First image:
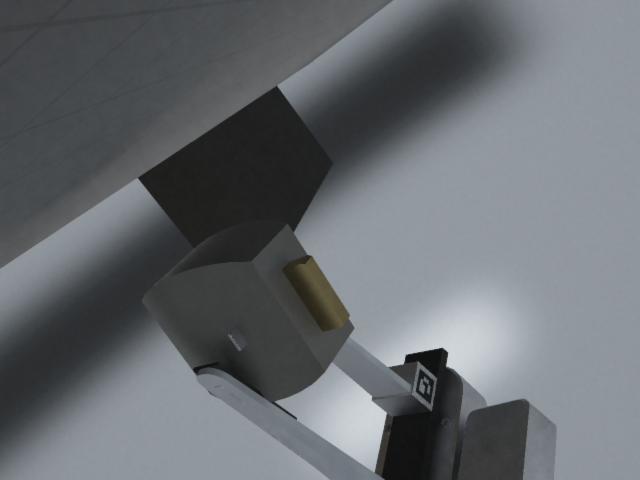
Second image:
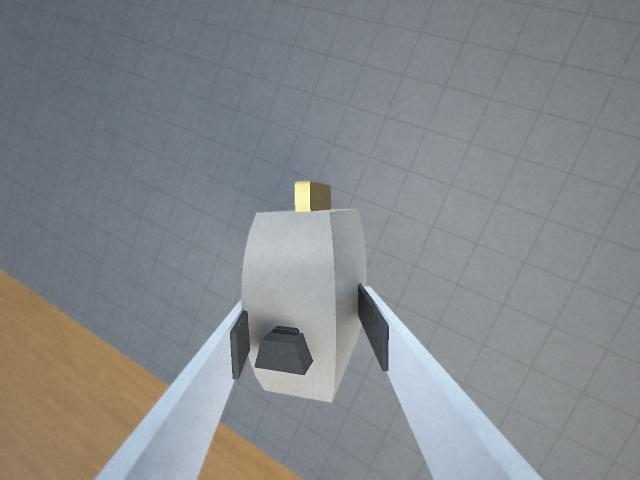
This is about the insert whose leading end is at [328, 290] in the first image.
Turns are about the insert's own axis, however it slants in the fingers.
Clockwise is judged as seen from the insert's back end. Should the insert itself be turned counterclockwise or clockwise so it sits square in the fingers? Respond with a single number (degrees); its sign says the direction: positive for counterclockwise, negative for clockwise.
-20
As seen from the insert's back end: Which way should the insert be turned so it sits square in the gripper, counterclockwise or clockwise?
Clockwise
